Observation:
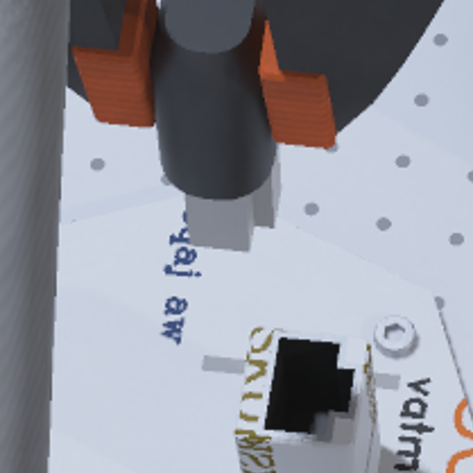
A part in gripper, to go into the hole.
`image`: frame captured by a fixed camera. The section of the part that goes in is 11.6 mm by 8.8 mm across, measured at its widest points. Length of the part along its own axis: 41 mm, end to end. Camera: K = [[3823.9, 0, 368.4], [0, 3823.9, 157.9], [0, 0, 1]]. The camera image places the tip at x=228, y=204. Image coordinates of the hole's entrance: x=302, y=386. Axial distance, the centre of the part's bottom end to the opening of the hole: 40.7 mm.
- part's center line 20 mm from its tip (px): x=220, y=109
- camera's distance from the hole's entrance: 45.1 cm
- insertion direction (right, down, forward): [0.05, 0.52, 0.85]
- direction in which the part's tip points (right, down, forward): [0.01, 0.50, 0.86]
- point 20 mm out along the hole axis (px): x=291, y=303
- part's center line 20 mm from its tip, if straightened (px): x=212, y=106
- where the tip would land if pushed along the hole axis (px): x=255, y=379

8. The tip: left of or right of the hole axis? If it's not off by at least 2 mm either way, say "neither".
left

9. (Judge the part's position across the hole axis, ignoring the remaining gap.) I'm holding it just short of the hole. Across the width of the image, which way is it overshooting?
To the left.

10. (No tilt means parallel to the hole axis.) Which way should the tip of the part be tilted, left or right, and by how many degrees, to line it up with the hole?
Right, 2.1 degrees

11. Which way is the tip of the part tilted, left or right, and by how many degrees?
Left, 2.1 degrees

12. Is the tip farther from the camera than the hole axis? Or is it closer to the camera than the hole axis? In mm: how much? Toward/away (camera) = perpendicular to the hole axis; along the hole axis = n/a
1.8 mm farther

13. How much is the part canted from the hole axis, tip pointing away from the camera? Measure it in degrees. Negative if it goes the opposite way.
+1.2
